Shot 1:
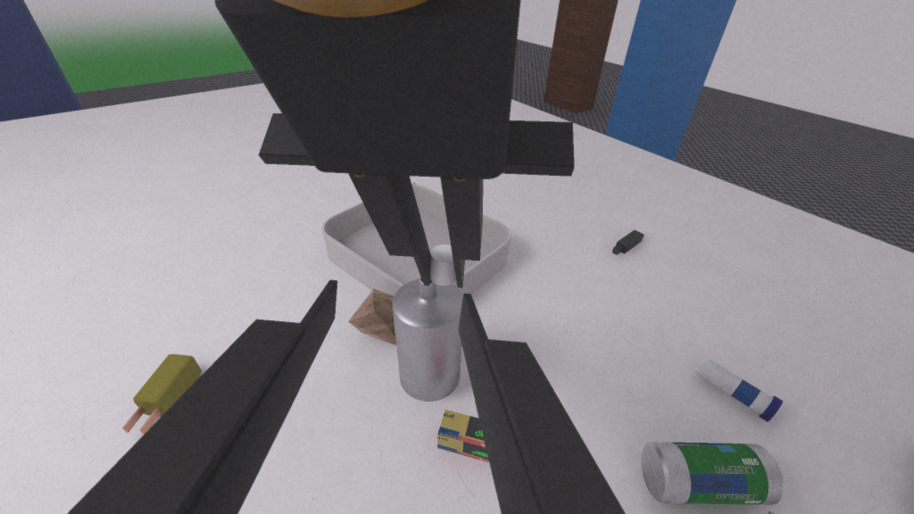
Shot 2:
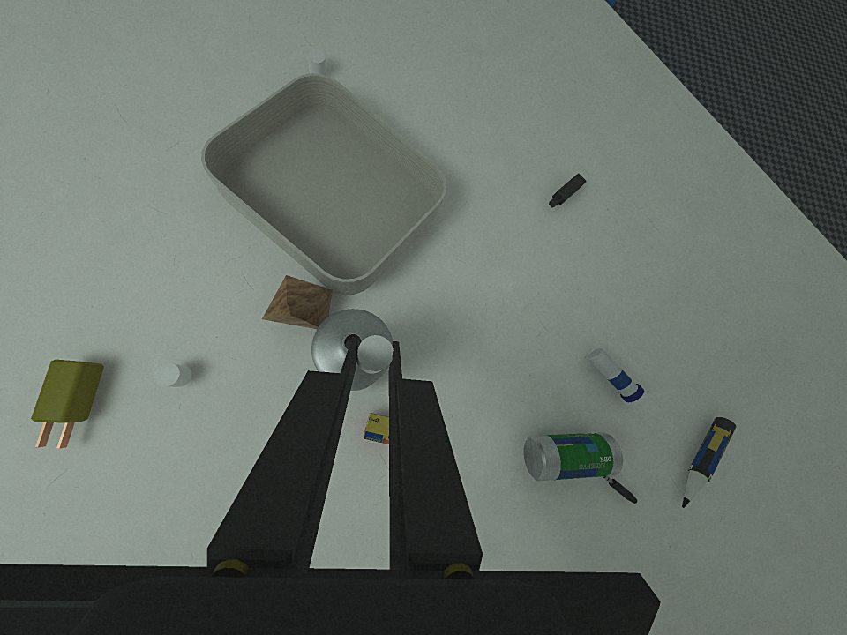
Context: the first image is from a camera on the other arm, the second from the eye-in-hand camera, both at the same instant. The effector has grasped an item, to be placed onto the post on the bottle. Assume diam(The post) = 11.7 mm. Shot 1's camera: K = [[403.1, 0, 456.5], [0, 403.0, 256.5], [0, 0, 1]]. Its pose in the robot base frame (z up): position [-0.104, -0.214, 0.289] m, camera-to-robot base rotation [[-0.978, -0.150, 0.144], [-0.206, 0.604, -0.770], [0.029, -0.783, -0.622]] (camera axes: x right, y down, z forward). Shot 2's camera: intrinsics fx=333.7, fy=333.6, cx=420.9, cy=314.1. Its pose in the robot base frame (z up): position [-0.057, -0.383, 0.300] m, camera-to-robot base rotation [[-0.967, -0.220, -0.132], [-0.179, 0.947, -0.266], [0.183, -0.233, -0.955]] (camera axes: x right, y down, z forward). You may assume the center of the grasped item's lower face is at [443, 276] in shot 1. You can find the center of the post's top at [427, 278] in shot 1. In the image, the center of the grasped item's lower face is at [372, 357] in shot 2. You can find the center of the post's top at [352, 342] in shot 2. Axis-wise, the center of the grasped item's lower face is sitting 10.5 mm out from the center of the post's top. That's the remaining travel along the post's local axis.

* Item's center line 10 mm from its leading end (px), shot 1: [444, 264]
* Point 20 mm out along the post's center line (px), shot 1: [427, 255]
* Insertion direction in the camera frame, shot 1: [-0.03, 0.78, 0.62]
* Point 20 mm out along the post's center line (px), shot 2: [352, 336]
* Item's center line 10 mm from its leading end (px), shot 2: [373, 355]
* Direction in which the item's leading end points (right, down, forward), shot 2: [-0.22, 0.23, 0.95]
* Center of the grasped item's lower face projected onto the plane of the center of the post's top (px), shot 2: [371, 359]
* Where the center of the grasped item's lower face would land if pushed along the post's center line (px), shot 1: [443, 288]
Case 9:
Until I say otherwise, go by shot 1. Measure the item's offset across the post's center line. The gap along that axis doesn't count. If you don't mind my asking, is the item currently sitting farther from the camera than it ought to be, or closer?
closer
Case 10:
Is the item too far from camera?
No
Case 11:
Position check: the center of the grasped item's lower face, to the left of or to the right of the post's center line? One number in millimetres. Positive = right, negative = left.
10.2
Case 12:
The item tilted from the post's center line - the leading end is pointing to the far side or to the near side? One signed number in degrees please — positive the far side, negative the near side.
0
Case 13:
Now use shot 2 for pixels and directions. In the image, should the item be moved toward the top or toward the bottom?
Top
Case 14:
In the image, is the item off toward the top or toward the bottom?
Bottom
